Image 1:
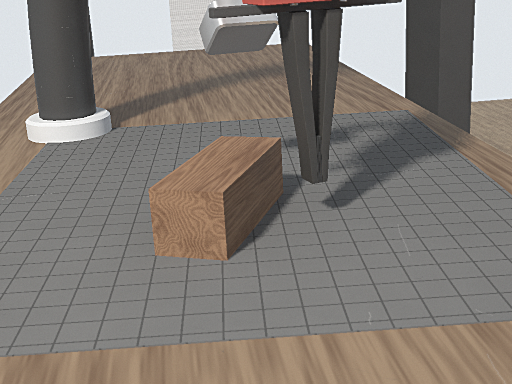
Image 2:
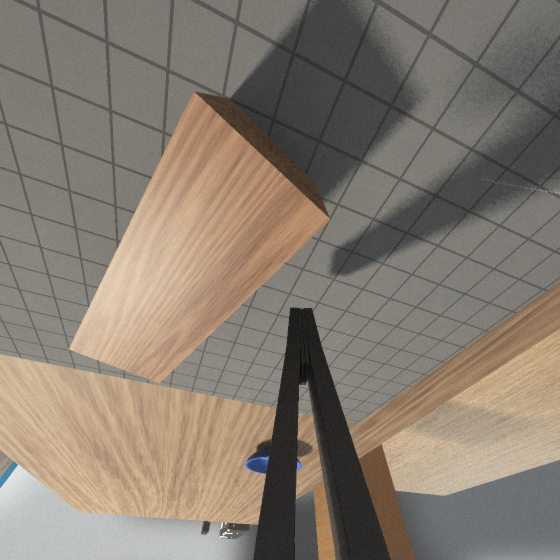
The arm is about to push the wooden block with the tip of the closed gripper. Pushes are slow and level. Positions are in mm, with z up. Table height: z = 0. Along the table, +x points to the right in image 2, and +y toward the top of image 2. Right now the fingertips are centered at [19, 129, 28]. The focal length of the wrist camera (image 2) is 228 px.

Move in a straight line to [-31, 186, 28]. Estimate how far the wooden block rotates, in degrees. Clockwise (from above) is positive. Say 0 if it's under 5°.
-36

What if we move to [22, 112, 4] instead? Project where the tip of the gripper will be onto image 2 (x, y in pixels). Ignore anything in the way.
[300, 311]

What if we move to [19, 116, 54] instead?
[301, 378]
